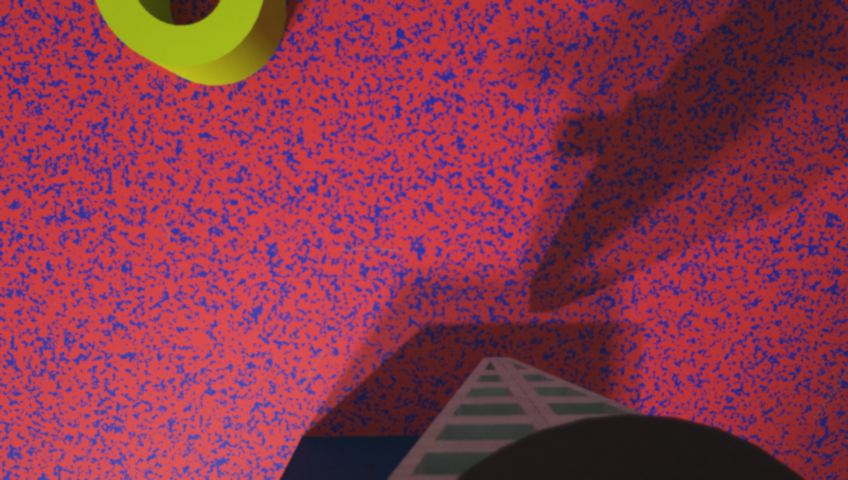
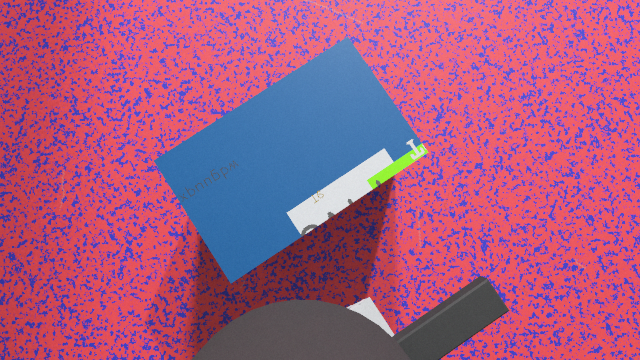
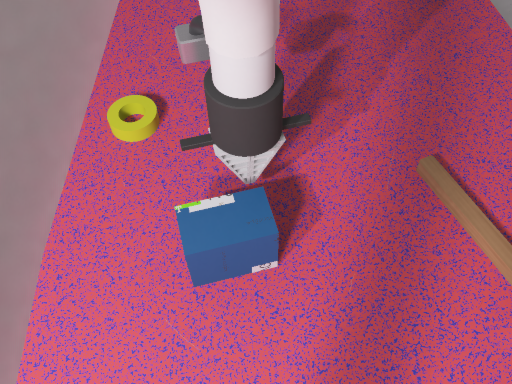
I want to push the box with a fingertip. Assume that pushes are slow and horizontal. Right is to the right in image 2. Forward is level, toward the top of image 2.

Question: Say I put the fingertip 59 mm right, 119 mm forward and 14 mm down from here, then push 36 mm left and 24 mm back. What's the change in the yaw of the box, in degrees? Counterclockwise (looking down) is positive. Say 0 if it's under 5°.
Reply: 0
